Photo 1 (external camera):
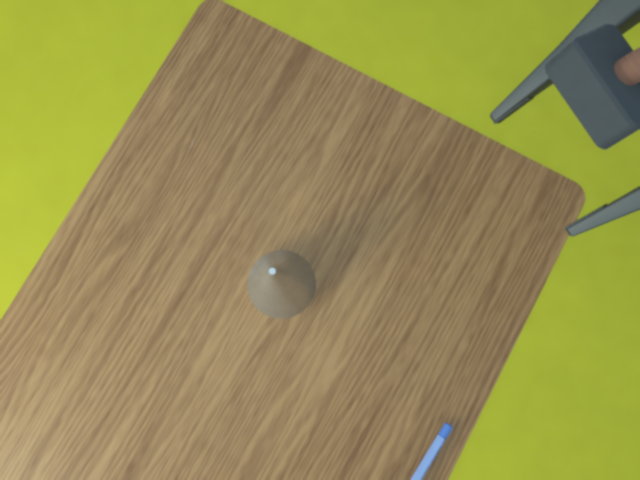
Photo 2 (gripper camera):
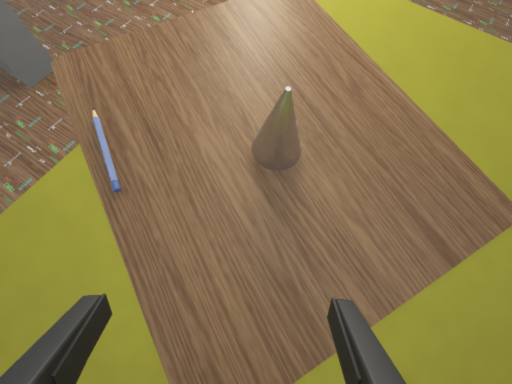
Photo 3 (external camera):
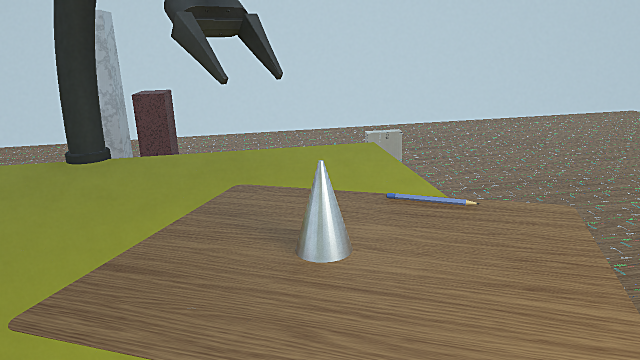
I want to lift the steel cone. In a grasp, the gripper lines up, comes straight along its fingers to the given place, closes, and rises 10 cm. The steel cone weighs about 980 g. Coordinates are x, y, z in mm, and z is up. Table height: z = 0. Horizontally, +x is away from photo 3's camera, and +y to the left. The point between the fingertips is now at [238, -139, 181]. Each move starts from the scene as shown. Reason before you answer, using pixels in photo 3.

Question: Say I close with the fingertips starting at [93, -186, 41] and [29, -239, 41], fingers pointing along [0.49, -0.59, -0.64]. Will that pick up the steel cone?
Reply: Open fingertips: [286, 210] and [334, 230]
Their height above the table: 41 mm
Way in: clear.
The fingers overlap it by 5 mm from their tips.
They meet a corner or a slope.
That's too steep for friction to hold.
Answer: No

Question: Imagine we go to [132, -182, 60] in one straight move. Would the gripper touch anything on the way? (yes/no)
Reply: Path of the gripper's tip: [253, 79] to [284, 185]
Height above the table: 181 mm to 60 mm
Nothing is in the way.
Answer: no
